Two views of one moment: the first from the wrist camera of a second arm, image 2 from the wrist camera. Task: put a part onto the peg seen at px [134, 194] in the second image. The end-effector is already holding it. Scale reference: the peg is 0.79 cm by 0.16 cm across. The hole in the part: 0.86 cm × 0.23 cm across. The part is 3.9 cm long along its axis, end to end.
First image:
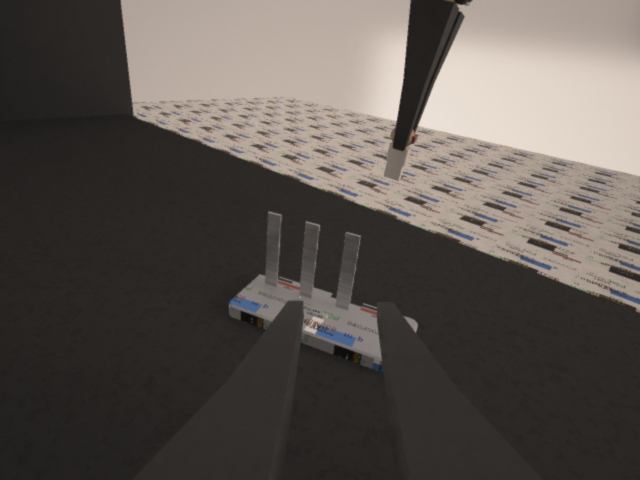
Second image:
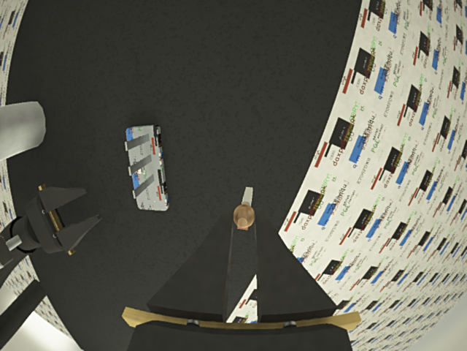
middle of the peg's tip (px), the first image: (353, 234)
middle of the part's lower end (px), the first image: (392, 177)
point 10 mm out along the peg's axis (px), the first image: (356, 216)
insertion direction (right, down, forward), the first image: [-0.10, 0.89, 0.45]
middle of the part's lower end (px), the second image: (248, 193)
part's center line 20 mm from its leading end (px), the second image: (246, 206)
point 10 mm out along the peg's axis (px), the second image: (129, 199)
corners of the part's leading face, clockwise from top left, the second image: (245, 186), (253, 187), (251, 200), (244, 199)
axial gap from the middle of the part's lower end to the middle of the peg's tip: 2.3 mm
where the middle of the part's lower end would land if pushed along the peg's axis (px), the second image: (248, 192)
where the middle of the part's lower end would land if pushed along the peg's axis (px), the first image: (391, 180)
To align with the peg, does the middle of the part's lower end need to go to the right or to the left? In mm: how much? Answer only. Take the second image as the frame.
105.4 mm left
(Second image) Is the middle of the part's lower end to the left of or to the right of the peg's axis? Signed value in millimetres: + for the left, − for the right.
-105.4
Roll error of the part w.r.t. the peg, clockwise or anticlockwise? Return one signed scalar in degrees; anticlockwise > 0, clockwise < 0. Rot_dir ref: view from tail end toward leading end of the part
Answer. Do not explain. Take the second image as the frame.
-4
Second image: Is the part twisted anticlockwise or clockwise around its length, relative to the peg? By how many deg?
4 degrees clockwise
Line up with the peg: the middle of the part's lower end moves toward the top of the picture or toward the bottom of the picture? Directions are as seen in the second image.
down
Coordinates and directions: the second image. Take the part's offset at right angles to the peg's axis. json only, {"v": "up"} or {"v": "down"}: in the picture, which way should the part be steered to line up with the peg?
{"v": "down"}
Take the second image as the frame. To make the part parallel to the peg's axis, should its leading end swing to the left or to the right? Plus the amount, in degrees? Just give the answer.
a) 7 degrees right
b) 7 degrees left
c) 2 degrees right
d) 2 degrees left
b
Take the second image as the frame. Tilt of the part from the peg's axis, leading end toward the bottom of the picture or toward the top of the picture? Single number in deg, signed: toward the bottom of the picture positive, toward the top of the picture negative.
-5
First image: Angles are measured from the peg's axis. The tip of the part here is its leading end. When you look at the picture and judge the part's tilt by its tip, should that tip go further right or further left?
The tip should go further right.
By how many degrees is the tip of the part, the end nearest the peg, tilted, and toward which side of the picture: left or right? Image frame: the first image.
3° to the left
